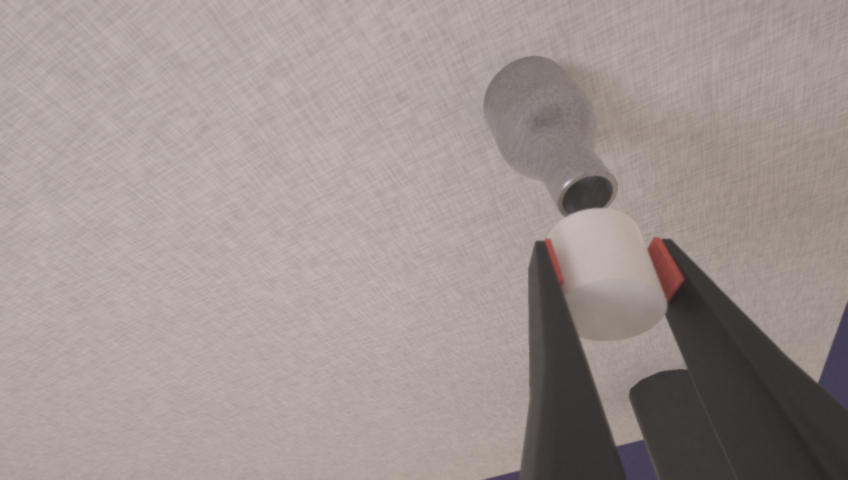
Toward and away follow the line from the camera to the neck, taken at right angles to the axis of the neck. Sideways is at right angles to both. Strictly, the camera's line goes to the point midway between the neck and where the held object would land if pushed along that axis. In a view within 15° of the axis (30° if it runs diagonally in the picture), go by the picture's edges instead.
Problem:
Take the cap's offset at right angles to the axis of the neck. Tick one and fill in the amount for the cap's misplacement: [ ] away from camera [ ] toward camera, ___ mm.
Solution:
Toward camera, 10.0 mm

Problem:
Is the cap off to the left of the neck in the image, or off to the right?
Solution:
It's off to the left.

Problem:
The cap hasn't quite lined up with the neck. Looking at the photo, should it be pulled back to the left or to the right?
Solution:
It should be pulled back to the right.

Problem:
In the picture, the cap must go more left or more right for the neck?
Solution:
More right

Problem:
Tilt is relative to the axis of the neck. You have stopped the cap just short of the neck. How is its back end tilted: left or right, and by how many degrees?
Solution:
Left, 10.4°

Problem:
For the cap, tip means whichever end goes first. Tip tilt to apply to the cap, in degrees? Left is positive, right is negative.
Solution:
+10.4°

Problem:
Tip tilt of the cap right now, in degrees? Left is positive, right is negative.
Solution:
-10.4°
